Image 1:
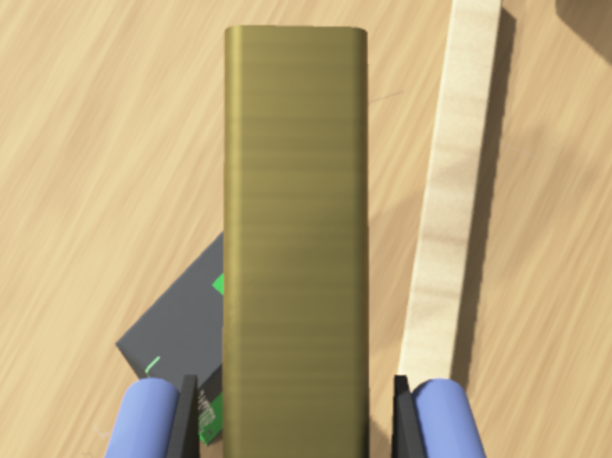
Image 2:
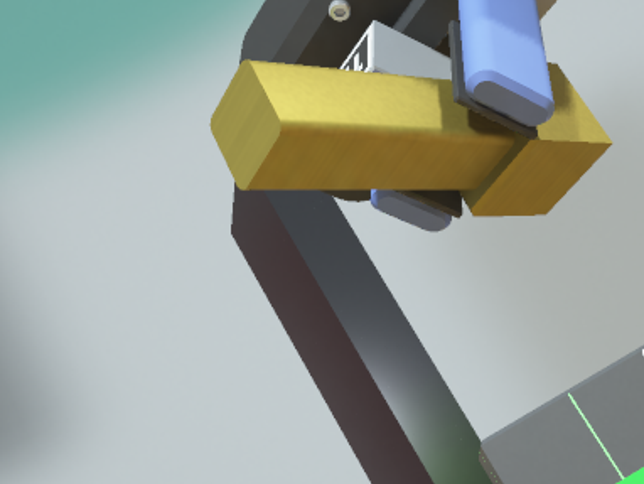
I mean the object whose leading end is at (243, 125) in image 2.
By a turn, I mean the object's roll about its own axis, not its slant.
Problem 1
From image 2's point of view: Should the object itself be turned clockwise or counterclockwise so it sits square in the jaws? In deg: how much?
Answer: clockwise, 3°
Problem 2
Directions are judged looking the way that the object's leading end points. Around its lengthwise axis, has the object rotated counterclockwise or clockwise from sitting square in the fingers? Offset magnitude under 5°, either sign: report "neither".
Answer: neither
